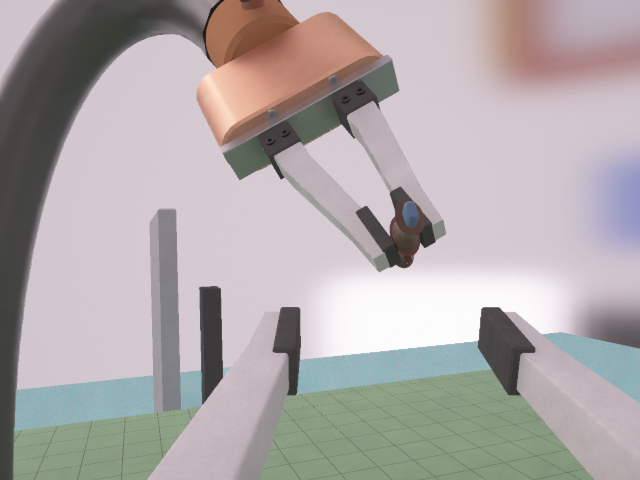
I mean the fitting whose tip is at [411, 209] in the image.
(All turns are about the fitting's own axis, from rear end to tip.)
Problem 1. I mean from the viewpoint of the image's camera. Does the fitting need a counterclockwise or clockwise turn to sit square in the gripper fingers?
Counterclockwise
